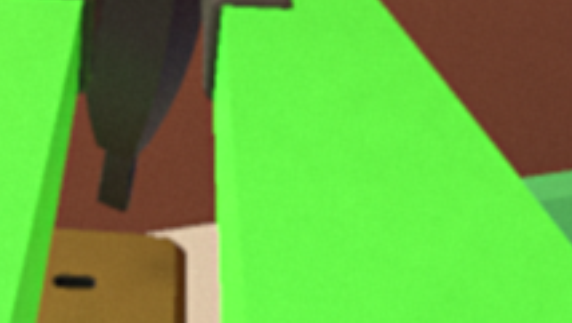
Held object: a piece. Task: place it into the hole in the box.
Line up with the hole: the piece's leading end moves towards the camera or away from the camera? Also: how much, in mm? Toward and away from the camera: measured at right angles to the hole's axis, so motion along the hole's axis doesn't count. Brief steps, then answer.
Leading end at [112, 204], hole at [74, 281]
Gap along the axis ≈ 7.4 mm
Pushed straight in, it lands at [106, 257]
Its miss has a component of 26.3 px away from the camera
Scale that way ≈ 5.58 px/mm
Offset = 26.3 / 5.58 = 4.7 mm
Final answer: 4.7 mm towards

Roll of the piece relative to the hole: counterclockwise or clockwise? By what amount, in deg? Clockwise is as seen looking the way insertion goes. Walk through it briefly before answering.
Across its leading end, its midline runs from [97, 197] to [127, 210]
Matched to the hole, that would run from [94, 202] to [129, 206]
So it's rolled about 26° clockwise
Final answer: 26° clockwise

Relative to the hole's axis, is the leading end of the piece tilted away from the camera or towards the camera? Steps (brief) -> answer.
Leading end at [112, 204]
20 mm back along its center line: [139, 54]
If it were straight, that would be at [128, 55]
The difference has a component of 2.4 px away from the camera
At about 4.12 px/mm, that's 2.4 / 4.12 = 0.6 mm
Its rear end leans asin(0.6 / 20) = 2° that way, so its leading end points towards the camera
Final answer: towards

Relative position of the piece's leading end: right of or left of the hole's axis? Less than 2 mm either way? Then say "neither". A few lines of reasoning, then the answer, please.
Leading end at [112, 204], hole at [74, 281]
Gap along the axis ≈ 7.4 mm
Pushed straight in, it lands at [106, 257]
Its miss has a component of 29.5 px right
Scale that way ≈ 8.29 px/mm
Offset = 29.5 / 8.29 = 3.6 mm
Final answer: right

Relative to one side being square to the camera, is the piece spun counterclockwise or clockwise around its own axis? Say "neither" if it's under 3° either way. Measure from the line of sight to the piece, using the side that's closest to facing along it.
clockwise
